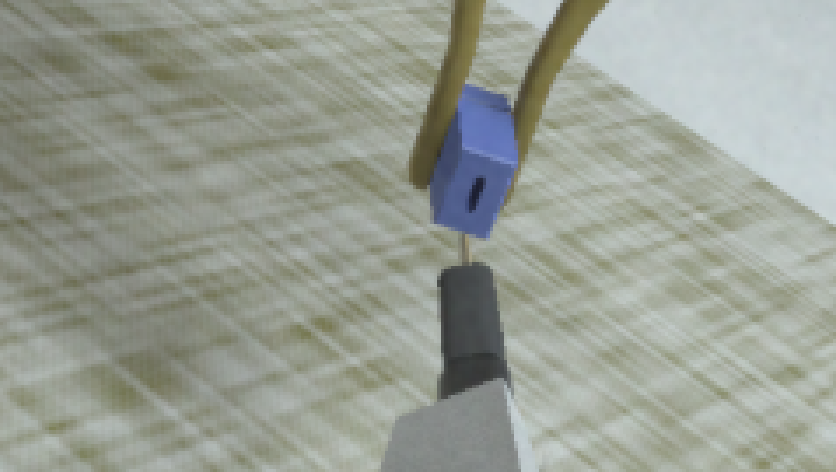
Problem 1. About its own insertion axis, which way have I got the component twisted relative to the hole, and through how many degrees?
Counterclockwise, through 29 degrees.

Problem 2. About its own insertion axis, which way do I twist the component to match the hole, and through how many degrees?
Clockwise, through 29 degrees.

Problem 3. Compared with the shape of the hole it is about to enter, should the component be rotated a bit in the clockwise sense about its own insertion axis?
Yes

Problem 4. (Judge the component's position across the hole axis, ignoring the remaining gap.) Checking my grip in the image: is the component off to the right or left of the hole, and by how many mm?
Left, 2 mm

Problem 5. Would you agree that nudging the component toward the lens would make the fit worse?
No

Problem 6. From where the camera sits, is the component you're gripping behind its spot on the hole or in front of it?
Behind

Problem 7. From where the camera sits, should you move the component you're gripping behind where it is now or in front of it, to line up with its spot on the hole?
In front
